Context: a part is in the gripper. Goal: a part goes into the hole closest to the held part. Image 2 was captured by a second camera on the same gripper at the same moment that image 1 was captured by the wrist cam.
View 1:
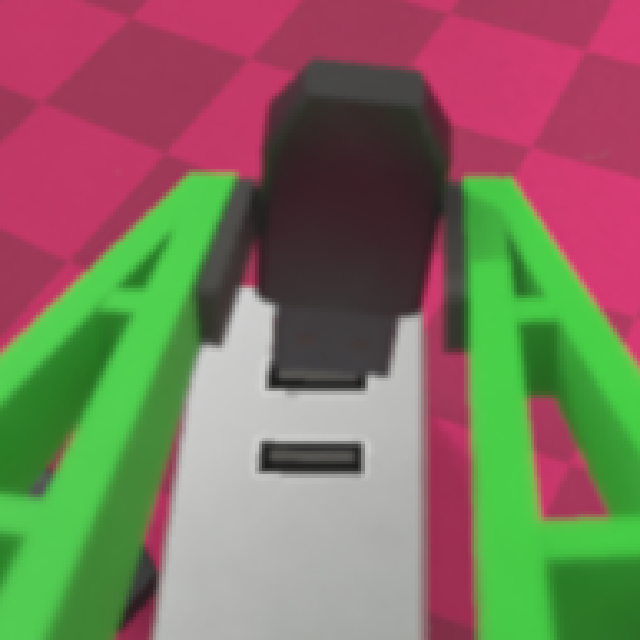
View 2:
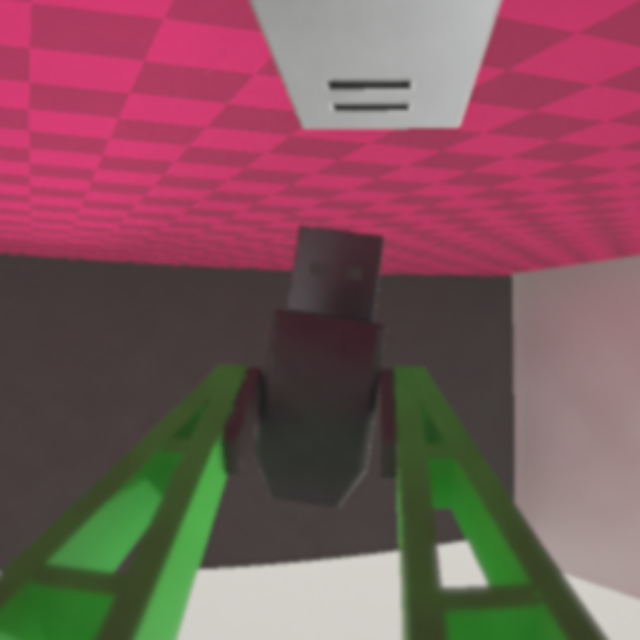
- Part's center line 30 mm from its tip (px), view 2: [313, 444]
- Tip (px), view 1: [331, 356]
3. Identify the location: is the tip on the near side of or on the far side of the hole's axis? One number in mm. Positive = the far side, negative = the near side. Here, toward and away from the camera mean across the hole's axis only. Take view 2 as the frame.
-0.4
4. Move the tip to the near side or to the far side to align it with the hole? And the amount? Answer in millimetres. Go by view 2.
Far side, 0.4 mm
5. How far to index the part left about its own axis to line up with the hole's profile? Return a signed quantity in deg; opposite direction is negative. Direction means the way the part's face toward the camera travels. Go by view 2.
+1
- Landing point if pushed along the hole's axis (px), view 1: [344, 463]
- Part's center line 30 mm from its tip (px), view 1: [356, 152]
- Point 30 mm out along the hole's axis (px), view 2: [370, 291]
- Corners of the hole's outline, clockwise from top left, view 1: [259, 439], [365, 442], [364, 476], [255, 474]
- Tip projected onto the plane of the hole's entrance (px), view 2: [343, 83]
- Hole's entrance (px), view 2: [369, 84]
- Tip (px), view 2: [342, 231]
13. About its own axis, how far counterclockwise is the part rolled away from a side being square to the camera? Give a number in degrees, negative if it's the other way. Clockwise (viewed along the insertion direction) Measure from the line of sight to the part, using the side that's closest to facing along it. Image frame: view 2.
+4
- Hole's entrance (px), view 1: [310, 458]
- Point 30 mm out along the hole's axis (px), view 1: [285, 301]
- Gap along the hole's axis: 21.7 mm
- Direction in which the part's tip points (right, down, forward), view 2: [0.13, -0.97, 0.22]
